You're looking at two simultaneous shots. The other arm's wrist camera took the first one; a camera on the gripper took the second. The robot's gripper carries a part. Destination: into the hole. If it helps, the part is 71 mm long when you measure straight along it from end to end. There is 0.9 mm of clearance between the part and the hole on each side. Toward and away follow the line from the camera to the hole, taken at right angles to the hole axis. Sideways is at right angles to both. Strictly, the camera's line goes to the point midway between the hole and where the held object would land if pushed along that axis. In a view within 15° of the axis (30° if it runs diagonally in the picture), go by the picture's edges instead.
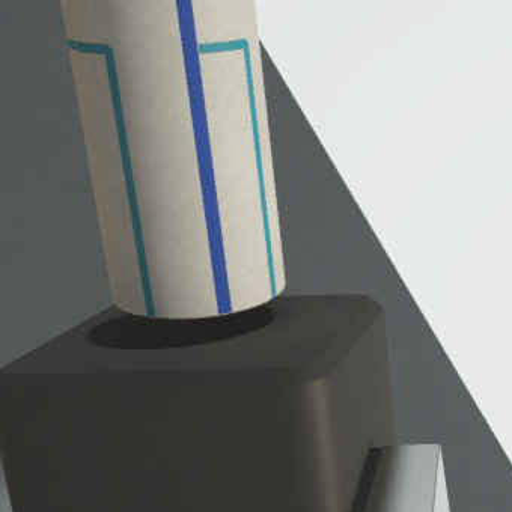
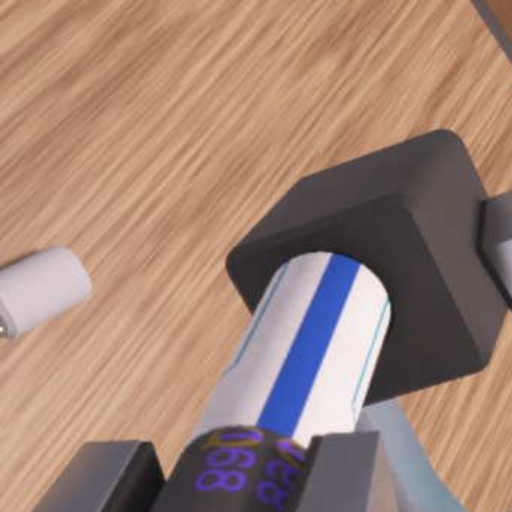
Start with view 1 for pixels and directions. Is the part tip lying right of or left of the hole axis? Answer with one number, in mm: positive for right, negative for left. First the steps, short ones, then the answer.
Tip at (201,292), hole at (183,324)
Gap along the axis ≈ 3.7 mm
Pushed straight in, it lands at (205,319)
Its miss has a component of 22.4 px right
Scale that way ≈ 8.25 px/mm
Offset = 22.4 / 8.25 = 2.7 mm
Final answer: 2.7

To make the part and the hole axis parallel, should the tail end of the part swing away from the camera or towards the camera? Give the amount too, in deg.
6° away

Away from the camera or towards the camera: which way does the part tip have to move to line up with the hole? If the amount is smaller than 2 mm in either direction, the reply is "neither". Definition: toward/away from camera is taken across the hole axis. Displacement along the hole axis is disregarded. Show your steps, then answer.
View 1: tip at (201,292), hole at (183,324)
View 2: tip at (330,304), hole at (331,308)
Let g be the gap along the axis, d the offset away from view 1's camera, and s the offset to the right in view 1
s ≈ 2.7 mm
In view 1 it looks 3.9 mm out along the axis: 0.97 g + 0.24 d = 3.9
In view 2 it looks -0.6 mm across the axis (right is positive): -0.98 d + 0.19 s = -0.6
Solving: g = 3.7 mm, d = 1.1 mm
Final answer: neither
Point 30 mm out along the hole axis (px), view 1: (147,86)
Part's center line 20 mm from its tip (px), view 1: (179,139)
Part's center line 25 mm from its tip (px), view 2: (295,386)
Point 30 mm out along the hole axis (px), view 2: (273,393)
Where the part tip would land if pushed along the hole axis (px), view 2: (336,294)

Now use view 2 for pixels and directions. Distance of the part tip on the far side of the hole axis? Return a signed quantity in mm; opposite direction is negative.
-2.9
